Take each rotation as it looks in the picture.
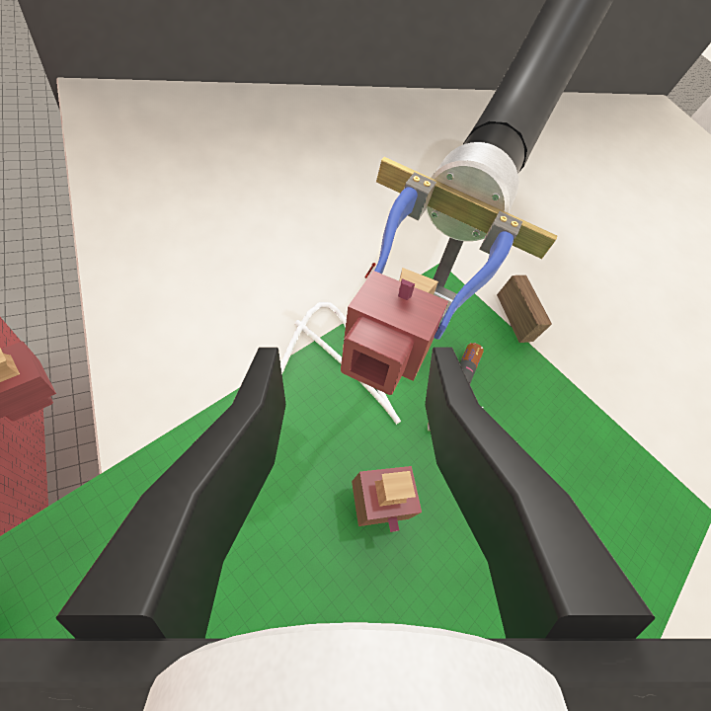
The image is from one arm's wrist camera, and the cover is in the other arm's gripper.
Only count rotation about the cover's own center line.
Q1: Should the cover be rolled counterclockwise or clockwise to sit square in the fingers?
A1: Clockwise
